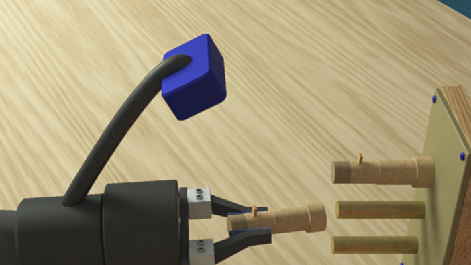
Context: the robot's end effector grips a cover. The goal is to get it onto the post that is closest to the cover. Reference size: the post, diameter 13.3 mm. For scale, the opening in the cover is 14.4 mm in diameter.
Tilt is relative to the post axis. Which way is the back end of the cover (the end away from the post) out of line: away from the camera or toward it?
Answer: Toward it

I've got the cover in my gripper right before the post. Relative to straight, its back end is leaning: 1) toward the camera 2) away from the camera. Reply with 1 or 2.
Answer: 1

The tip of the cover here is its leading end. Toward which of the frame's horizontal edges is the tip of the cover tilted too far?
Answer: Toward the top edge

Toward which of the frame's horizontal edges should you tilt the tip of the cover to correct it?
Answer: Toward the bottom edge

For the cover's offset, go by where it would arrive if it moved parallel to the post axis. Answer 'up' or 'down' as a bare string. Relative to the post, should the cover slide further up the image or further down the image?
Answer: up
